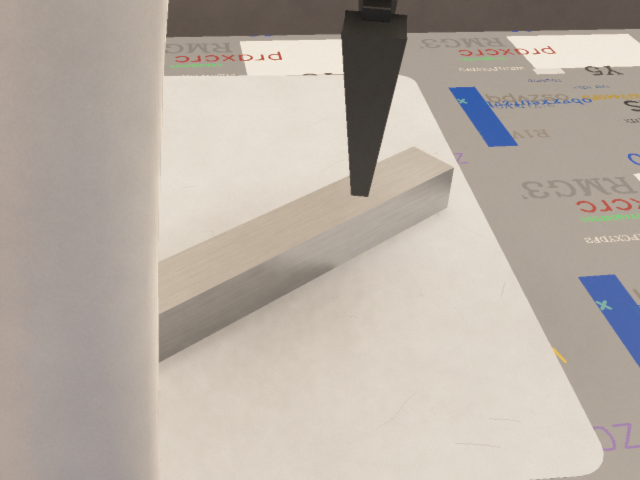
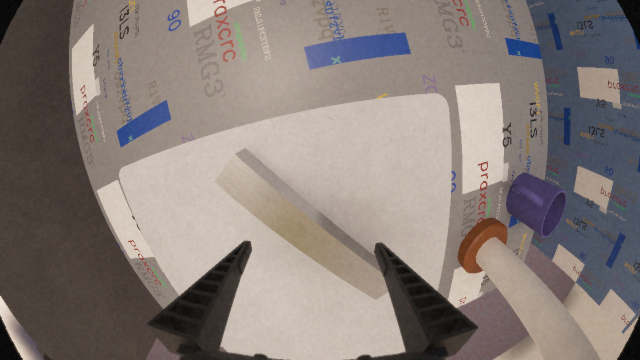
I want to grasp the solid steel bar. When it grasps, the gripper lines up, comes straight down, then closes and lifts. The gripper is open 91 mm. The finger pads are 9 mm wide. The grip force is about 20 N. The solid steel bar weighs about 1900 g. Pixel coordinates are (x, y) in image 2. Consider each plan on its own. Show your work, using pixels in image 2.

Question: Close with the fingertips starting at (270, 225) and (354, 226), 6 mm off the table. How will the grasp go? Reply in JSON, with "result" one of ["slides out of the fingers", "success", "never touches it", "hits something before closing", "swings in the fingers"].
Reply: Way in: clear.
The fingers overlap it by 25 mm from their tips.
They meet a corner or a slope.
That's too steep for friction to hold.
Answer: {"result": "slides out of the fingers"}

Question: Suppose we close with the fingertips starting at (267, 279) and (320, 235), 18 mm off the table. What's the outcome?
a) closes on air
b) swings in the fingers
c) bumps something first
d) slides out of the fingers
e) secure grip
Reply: Way in: a finger hits the solid steel bar at (324, 244).
Answer: c
